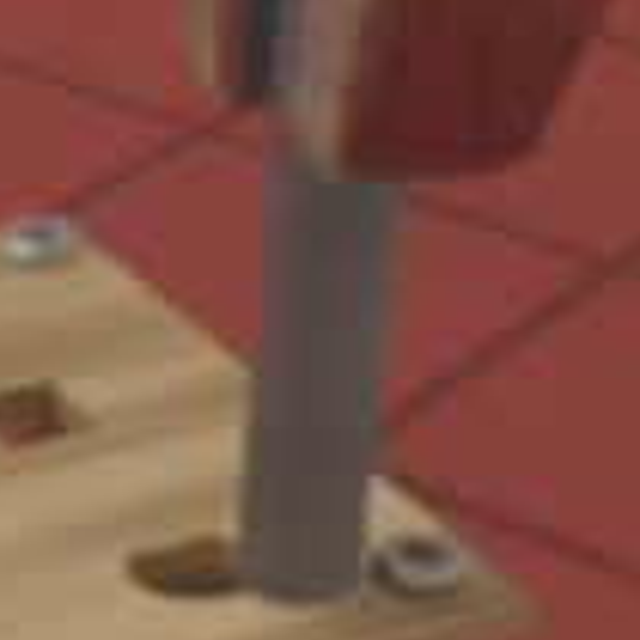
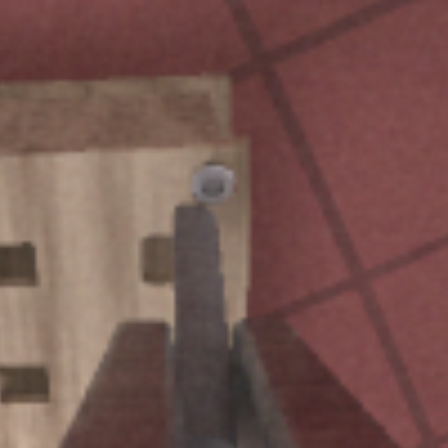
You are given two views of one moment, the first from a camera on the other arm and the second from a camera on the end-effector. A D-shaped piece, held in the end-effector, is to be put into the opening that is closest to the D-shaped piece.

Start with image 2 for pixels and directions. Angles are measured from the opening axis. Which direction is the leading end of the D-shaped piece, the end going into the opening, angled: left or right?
right

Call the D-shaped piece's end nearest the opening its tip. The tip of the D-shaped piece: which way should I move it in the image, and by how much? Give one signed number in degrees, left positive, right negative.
2.6°

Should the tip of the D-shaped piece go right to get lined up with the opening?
No

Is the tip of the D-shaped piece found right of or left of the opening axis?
Right

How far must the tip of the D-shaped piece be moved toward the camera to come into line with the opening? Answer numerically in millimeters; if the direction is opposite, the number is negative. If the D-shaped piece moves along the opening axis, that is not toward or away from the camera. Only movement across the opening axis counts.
-5.3

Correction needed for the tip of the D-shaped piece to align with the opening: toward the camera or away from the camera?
Away

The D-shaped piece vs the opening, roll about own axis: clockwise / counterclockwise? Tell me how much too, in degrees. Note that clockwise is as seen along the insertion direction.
2.2° clockwise
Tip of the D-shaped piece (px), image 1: (296, 574)
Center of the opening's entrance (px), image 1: (189, 563)
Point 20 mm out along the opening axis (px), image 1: (216, 309)
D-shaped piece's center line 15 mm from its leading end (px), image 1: (314, 380)
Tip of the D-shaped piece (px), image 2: (189, 227)
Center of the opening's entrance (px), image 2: (159, 260)
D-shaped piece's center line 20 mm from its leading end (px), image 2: (193, 304)
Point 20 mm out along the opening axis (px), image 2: (165, 338)
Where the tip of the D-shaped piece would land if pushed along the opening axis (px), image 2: (189, 226)
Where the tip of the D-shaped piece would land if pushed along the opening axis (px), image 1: (296, 578)

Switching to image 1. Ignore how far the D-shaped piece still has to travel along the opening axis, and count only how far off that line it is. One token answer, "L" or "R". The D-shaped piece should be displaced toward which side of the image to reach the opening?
L

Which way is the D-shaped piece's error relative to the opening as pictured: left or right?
Right
